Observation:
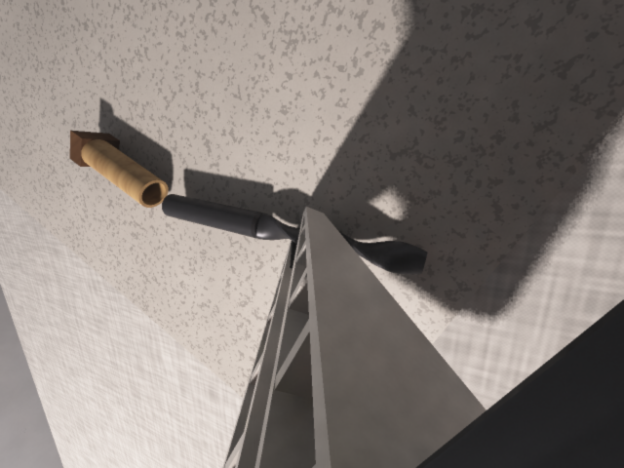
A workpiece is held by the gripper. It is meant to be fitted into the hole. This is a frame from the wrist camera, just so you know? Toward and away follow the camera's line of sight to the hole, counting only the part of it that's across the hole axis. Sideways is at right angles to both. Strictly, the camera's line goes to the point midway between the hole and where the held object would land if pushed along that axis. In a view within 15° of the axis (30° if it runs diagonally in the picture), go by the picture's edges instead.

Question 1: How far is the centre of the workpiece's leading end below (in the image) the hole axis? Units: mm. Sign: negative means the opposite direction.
-0.4
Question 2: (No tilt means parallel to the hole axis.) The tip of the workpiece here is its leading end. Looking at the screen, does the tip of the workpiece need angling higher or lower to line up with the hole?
Higher
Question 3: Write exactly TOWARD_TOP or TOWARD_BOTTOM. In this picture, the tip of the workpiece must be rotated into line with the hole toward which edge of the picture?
TOWARD_TOP
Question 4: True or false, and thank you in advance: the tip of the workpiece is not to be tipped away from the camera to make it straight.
True
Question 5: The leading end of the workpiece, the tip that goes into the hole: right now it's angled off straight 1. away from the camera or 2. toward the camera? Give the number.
1
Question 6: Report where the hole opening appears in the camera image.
(154, 194)
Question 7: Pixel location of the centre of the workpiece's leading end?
(170, 204)
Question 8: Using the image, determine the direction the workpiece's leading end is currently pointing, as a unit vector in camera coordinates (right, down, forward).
[-0.91, -0.20, 0.36]
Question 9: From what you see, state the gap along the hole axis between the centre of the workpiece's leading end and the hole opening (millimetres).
12.0 mm
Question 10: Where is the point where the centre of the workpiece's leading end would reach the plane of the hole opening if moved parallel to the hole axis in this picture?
(155, 194)
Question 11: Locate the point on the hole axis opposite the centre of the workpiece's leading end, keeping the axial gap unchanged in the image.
(169, 205)
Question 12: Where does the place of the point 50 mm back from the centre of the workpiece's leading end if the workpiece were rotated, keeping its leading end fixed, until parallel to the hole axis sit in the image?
(240, 256)
